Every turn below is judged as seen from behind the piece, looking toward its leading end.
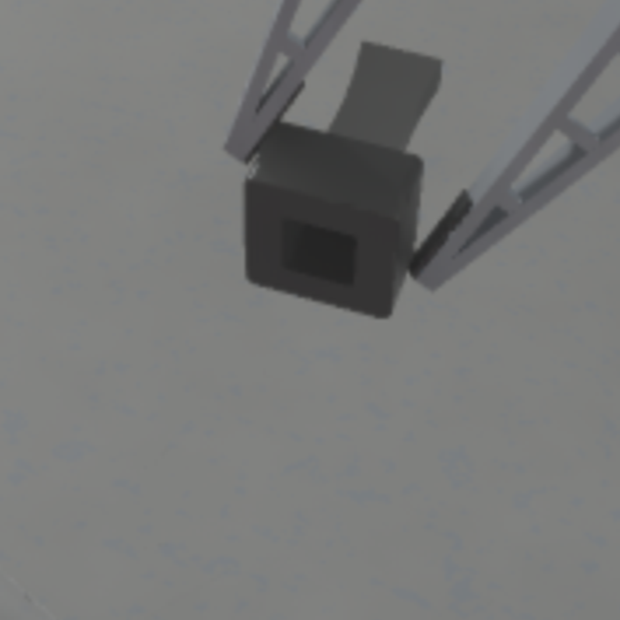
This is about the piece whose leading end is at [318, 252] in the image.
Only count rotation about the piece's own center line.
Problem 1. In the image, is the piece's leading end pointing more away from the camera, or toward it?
Toward

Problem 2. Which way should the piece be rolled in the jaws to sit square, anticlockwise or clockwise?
Anticlockwise
